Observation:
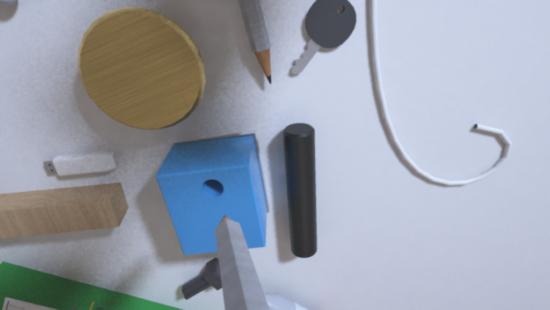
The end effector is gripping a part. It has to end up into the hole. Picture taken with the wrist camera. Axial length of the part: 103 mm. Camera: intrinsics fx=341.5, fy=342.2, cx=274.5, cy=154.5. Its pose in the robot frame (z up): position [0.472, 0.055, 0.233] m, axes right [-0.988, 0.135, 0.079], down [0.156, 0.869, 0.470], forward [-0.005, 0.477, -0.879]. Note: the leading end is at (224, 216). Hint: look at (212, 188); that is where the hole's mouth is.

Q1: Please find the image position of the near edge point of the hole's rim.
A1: (214, 179)
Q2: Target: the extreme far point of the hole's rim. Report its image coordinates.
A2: (210, 197)
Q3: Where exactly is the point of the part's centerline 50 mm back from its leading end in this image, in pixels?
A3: (237, 270)
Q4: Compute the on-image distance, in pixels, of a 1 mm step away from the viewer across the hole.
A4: 1.5
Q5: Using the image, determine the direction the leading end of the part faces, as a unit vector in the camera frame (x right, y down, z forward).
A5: [-0.21, -0.12, 0.97]
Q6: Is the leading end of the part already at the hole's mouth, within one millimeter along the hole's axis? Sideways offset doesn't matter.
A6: No
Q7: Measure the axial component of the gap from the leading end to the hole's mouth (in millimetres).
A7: 37.8 mm
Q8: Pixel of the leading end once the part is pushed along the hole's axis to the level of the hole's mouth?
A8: (234, 169)
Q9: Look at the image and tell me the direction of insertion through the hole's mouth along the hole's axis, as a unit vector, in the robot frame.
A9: [-0.08, 0.00, -1.00]
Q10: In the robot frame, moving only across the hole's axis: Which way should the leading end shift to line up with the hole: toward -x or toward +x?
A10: +x
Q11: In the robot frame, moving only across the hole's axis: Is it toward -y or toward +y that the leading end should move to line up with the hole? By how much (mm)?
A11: +y, 9.8 mm
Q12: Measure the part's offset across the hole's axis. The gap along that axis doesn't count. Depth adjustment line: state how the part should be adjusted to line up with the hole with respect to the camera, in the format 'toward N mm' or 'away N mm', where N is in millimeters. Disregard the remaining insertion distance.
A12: away 14.3 mm
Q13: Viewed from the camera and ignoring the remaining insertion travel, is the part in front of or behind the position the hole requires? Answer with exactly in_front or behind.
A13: in_front
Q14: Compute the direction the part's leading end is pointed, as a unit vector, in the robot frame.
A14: [0.19, 0.33, -0.93]
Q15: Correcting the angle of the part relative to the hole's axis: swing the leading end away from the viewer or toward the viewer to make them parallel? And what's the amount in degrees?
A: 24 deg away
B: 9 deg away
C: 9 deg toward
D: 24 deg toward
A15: D
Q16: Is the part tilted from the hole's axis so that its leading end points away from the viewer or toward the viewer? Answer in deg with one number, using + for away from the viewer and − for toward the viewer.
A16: +24
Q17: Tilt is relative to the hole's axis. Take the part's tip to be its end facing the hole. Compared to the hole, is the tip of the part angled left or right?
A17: Left.
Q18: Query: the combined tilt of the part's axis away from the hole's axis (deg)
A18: 25 deg
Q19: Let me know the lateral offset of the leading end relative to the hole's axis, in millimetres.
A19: 16.6 mm
